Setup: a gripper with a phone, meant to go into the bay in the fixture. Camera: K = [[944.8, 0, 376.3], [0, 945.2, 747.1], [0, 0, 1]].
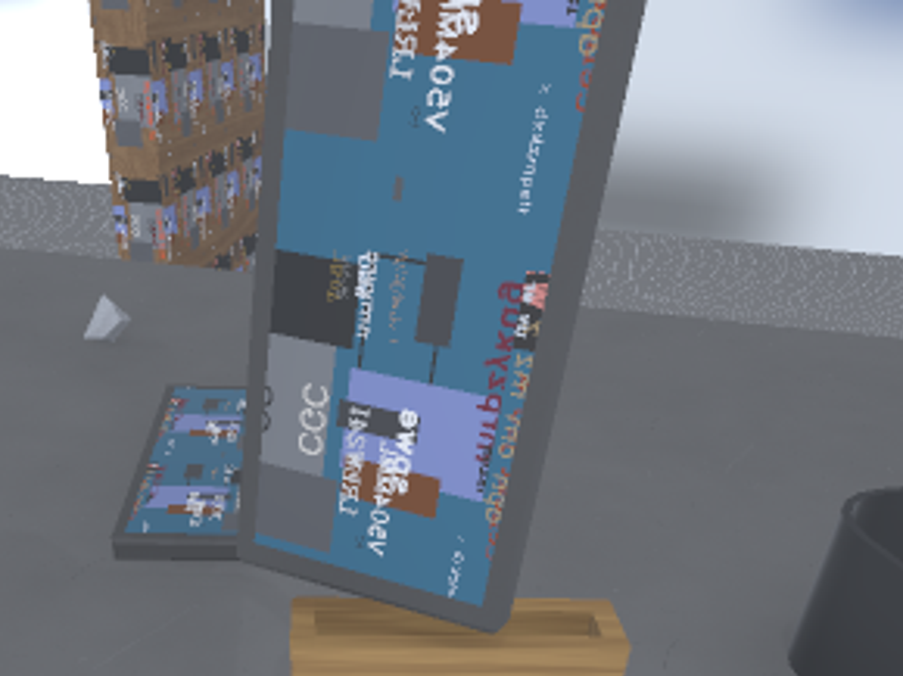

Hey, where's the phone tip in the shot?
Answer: [368, 593]
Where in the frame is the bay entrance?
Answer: [457, 623]
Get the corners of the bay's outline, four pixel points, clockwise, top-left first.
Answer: [315, 609], [591, 611], [602, 636], [315, 635]
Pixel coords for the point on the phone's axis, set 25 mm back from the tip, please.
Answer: [387, 457]
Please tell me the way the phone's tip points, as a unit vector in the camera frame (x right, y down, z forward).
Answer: [-0.14, 0.86, 0.50]
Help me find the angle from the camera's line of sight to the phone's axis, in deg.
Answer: 69
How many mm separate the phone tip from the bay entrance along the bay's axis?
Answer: 5.1 mm
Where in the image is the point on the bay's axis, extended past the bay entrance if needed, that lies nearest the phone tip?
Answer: [460, 599]
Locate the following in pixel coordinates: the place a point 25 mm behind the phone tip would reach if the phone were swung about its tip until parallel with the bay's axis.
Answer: [373, 465]
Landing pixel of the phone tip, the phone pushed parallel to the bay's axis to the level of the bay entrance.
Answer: [367, 617]
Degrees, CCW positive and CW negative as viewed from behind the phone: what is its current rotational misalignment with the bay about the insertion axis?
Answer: -27°
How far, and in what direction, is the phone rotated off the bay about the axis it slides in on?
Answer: 27 degrees clockwise
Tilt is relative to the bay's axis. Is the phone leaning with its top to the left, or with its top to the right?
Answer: Top to the right
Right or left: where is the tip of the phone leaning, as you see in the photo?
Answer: left
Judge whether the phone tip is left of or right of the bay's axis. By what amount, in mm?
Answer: 17.1 mm left
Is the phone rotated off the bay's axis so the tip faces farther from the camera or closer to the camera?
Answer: Closer
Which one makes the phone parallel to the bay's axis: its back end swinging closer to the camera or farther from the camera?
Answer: Closer
